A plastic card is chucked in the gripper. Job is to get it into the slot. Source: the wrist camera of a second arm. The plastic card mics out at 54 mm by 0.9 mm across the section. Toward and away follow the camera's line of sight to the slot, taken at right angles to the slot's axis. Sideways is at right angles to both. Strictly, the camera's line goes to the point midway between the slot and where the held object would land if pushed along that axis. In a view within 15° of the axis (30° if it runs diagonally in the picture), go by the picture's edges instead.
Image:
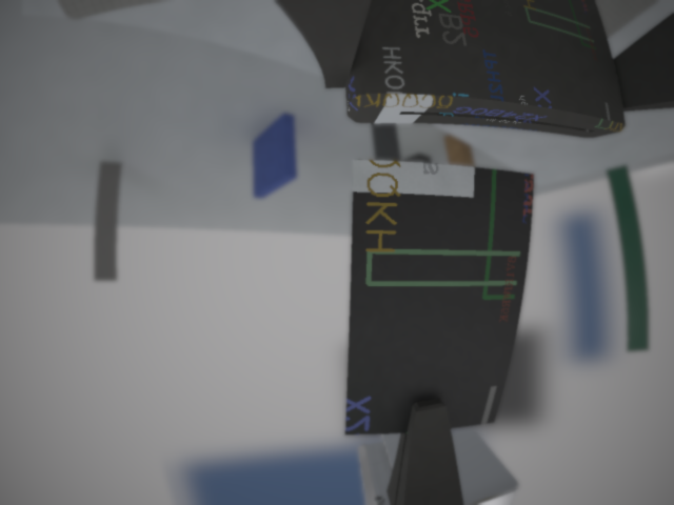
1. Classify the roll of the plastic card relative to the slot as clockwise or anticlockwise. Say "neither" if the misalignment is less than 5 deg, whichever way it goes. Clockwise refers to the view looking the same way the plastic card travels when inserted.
neither
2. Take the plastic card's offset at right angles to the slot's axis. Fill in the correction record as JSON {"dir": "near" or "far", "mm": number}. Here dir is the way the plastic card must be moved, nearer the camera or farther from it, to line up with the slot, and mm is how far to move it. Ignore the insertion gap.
{"dir": "near", "mm": 12.1}
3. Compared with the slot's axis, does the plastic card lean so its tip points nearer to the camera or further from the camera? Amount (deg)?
Nearer, 1.0 deg
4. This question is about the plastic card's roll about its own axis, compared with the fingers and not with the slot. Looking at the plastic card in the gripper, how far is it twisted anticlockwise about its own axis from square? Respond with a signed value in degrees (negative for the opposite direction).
1.5
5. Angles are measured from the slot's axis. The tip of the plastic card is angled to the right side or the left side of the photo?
It is angled to the right side.
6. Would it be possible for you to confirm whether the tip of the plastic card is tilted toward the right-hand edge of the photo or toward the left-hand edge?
It is tilted toward the right-hand edge.
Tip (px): (452, 164)
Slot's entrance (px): (513, 119)
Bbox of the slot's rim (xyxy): [399, 111, 595, 132]
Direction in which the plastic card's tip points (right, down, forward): [0.02, -0.98, -0.18]
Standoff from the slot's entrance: 8.6 mm
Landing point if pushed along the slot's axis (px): (449, 133)
